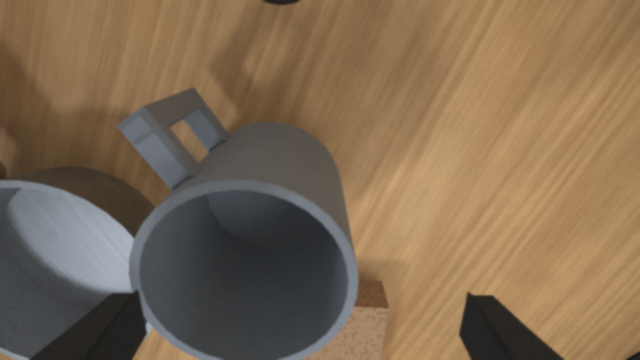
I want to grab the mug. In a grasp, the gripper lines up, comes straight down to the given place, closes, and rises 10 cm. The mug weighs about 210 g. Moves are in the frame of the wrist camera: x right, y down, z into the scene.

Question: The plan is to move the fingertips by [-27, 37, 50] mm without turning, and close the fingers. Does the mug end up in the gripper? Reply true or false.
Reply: false

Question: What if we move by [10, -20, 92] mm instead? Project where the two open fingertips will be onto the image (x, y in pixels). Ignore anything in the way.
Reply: [238, 219] and [417, 221]

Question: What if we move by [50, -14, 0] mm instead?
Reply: [295, 270] and [612, 272]
